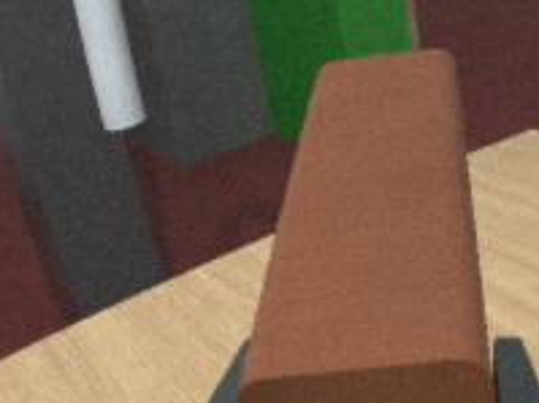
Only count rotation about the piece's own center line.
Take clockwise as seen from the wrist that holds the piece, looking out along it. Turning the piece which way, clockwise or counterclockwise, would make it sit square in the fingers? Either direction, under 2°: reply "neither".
Clockwise

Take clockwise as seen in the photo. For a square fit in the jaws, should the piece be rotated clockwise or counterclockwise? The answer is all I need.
Clockwise

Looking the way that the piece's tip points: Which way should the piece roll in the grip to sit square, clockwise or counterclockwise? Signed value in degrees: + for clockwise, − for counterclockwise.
6
